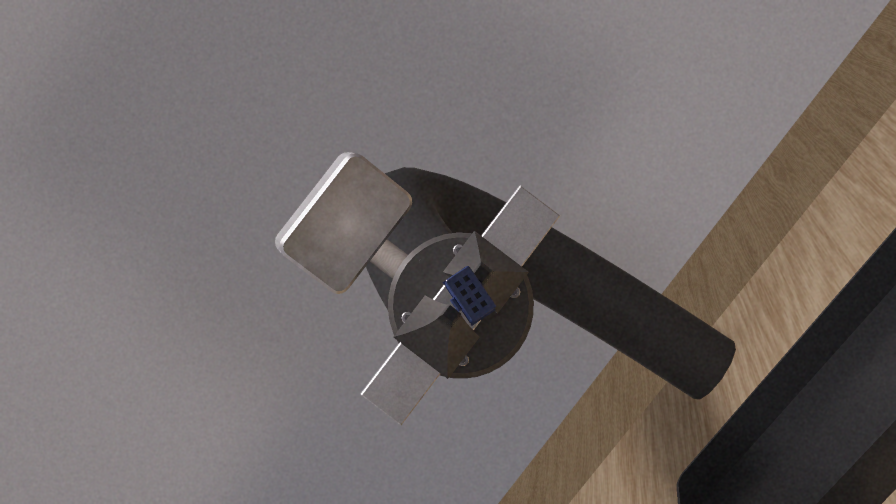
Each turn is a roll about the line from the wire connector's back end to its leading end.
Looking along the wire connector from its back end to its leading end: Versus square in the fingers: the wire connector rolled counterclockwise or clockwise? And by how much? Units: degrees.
counterclockwise, 19°

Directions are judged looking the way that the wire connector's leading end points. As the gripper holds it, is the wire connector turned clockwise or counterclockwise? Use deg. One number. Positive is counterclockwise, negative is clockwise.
+19

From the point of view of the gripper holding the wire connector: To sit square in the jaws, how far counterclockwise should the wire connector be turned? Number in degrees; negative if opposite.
-19

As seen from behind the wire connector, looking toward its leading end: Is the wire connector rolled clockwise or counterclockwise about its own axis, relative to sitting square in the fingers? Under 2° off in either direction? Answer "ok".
counterclockwise
